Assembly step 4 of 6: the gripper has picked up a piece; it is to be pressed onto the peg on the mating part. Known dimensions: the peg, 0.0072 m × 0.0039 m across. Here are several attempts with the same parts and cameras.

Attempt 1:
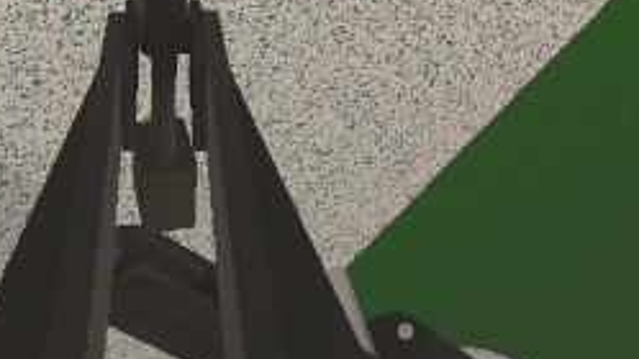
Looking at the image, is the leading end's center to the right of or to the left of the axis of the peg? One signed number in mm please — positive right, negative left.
8.8

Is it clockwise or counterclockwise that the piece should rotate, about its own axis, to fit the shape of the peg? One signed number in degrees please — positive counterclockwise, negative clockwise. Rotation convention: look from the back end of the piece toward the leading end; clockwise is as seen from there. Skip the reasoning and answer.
-1
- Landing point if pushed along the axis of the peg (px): (152, 239)
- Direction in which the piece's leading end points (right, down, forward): [0.02, 0.78, 0.62]

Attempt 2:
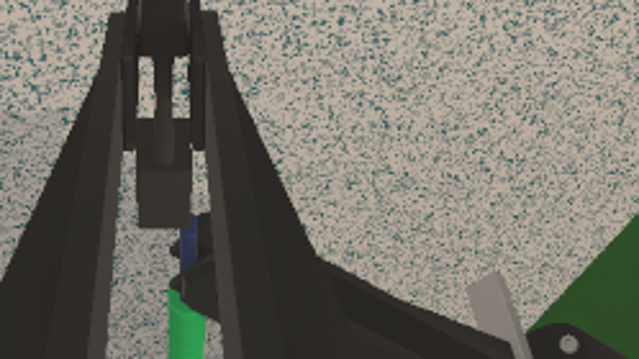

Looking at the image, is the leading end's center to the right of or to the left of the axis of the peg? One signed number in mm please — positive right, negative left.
-5.5

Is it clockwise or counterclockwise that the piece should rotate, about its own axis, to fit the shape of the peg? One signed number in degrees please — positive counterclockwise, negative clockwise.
0
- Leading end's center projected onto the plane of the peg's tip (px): (164, 224)
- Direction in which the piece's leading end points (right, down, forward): [0.02, 0.77, 0.64]
